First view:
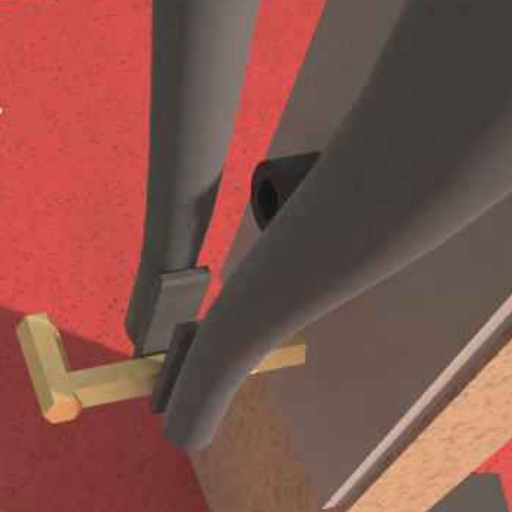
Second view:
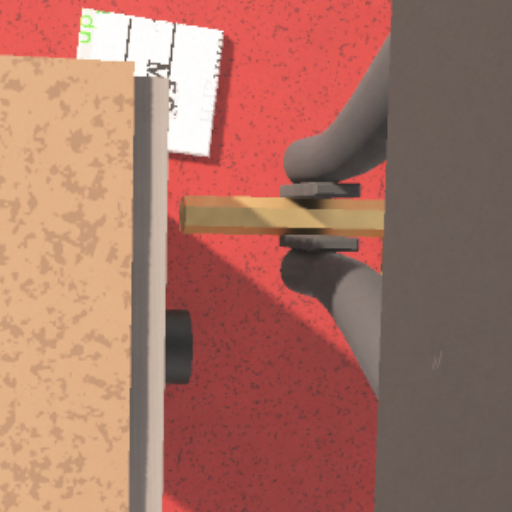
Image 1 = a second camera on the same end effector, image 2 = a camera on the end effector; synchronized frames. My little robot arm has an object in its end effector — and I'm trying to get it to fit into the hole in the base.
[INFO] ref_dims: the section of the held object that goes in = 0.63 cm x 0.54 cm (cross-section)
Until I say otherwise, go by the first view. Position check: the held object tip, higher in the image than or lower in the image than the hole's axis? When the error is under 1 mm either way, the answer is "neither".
Lower
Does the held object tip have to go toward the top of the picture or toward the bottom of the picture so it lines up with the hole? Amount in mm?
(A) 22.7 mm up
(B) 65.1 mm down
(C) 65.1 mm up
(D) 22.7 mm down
A
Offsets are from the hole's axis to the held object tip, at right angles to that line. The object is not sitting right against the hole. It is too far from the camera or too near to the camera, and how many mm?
Too near to the camera, by 2.8 mm.
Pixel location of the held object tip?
(298, 345)
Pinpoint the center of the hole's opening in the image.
(267, 199)
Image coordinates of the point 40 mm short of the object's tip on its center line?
(43, 396)
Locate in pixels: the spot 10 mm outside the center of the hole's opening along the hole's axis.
(205, 210)
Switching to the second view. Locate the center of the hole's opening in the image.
(186, 346)
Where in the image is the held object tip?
(181, 214)
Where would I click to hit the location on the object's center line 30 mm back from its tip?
(357, 218)
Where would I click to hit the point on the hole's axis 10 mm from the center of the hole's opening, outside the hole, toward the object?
(249, 346)
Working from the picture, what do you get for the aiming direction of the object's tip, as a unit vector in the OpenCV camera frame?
[-0.98, 0.00, -0.19]
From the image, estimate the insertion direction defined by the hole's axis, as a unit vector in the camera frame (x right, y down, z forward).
[-0.98, 0.00, -0.19]
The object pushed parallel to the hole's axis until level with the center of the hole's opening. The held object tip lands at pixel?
(180, 214)
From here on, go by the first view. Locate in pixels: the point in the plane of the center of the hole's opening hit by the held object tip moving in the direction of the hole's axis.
(299, 345)
